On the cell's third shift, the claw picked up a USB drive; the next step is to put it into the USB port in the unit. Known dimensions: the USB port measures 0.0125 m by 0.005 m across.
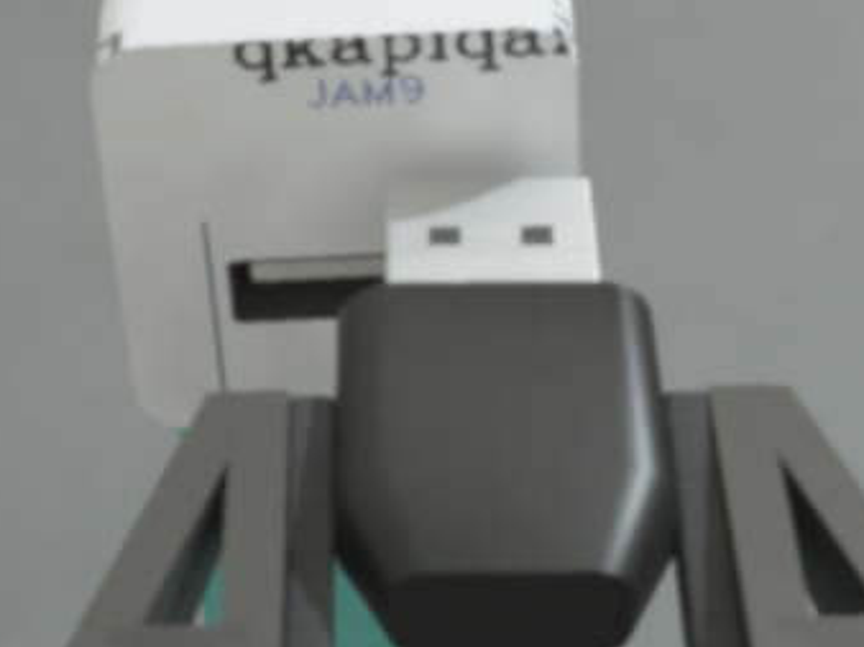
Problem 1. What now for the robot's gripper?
Turn the USB drive 2.8 degrees counterclockwise, as seen from its rear end. Move the USB drive 10 mm left and 8 mm to the far side. Then push it straight in.

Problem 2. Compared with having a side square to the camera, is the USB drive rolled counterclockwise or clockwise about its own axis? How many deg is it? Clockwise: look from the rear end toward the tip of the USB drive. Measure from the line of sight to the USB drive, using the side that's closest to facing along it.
3.5 degrees clockwise
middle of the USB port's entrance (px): (330, 288)
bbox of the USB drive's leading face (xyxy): [385, 175, 588, 238]
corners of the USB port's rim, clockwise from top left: (225, 260), (429, 251), (433, 314), (233, 324)
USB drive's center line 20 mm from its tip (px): (500, 434)
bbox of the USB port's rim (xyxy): [225, 251, 433, 324]
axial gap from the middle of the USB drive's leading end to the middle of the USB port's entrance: 2 mm
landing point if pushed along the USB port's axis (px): (485, 186)
